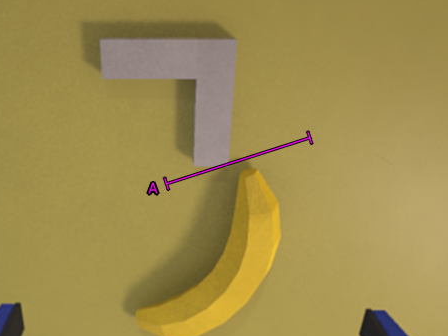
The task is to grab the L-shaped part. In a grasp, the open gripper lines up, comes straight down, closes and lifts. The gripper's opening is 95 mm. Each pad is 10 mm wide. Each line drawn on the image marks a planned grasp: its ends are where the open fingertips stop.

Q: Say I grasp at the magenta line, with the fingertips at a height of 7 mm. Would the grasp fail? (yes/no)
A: yes
